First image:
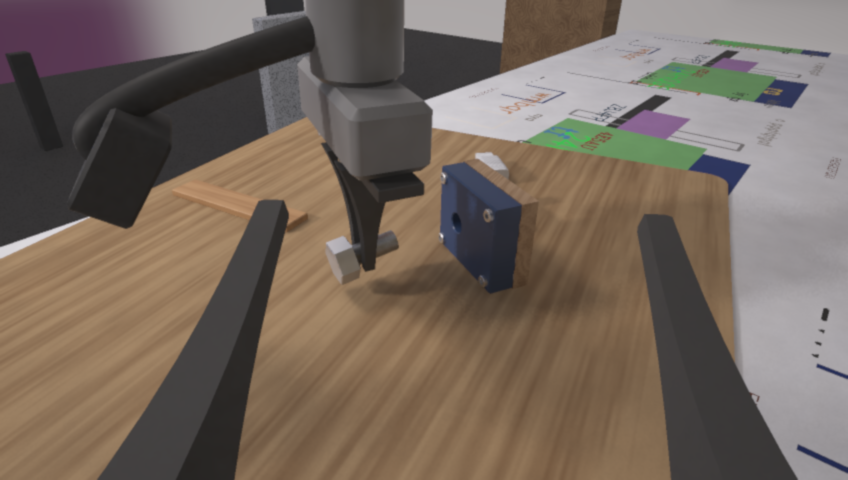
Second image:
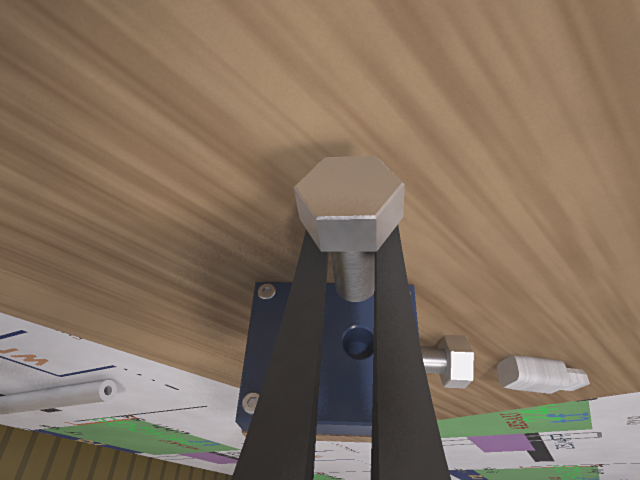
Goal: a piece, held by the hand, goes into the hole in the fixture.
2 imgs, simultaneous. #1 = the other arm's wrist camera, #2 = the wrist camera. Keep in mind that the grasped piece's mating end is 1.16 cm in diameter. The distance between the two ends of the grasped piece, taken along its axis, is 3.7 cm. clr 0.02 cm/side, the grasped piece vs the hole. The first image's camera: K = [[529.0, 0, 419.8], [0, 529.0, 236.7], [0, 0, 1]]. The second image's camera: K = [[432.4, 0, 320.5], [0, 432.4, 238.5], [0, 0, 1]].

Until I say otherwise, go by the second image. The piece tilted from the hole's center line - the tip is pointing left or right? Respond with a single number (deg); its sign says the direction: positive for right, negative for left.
5
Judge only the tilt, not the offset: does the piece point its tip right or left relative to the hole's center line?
right
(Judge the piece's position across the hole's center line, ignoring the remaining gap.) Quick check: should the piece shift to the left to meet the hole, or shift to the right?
It should shift to the right.
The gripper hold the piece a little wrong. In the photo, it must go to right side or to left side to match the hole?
Right side
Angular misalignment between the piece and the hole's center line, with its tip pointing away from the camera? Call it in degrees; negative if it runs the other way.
-8
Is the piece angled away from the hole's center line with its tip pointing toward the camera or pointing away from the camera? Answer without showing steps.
toward
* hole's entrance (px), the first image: [456, 222]
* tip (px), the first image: [394, 239]
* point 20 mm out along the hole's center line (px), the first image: [425, 229]
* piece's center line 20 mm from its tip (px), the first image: [361, 252]
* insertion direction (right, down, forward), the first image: [0.91, -0.20, 0.36]
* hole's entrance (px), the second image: [359, 342]
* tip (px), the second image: [355, 285]
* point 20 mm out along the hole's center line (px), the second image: [361, 318]
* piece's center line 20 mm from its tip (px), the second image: [352, 235]
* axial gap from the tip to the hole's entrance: 40.6 mm
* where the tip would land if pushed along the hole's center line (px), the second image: [352, 340]
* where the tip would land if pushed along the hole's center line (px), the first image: [458, 225]
